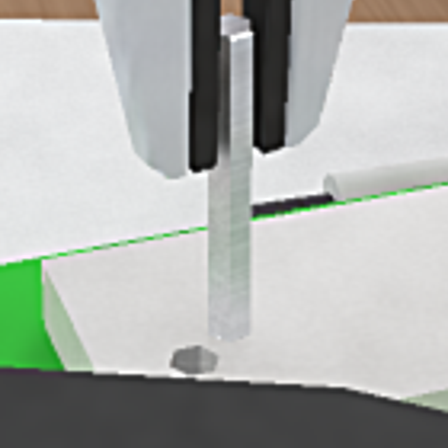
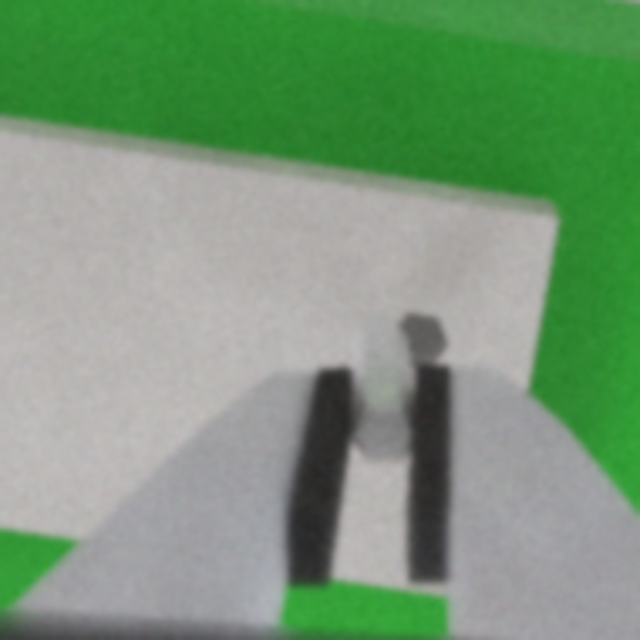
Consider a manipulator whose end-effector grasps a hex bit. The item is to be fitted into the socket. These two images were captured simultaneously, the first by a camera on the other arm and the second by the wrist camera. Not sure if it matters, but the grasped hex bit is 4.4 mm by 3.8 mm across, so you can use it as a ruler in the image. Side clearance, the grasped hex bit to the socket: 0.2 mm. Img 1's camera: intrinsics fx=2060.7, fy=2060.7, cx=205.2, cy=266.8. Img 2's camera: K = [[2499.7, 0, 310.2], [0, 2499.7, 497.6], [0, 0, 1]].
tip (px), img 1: (229, 329)
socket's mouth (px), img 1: (194, 360)
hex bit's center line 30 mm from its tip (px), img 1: (229, 38)
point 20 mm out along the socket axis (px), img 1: (195, 173)
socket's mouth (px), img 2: (418, 340)
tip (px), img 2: (378, 338)
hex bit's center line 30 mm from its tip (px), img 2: (384, 431)
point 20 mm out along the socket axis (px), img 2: (420, 401)
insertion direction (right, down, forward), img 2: [0.03, -0.27, 0.96]
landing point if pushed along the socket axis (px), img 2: (378, 330)
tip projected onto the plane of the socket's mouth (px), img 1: (229, 356)
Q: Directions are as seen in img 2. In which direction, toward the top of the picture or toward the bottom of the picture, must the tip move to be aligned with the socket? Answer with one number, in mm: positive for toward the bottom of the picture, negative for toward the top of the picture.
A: 0.8
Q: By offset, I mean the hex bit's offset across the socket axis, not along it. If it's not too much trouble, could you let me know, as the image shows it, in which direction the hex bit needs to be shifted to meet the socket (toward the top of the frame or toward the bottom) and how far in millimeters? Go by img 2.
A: Toward the bottom of the frame, 0.8 mm
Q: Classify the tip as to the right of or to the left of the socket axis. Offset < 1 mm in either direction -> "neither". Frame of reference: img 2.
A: left
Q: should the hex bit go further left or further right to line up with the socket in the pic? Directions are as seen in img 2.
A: further right
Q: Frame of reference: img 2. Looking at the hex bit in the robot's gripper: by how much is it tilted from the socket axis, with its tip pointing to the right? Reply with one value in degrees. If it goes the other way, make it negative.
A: -1
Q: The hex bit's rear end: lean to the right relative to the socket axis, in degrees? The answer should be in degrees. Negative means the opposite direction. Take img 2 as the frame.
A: 1
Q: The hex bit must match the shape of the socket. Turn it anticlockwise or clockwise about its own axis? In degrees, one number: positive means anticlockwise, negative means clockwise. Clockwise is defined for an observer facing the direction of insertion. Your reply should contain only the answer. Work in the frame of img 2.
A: -11
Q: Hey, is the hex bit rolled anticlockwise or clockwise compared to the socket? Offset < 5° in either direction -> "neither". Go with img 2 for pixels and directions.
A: anticlockwise
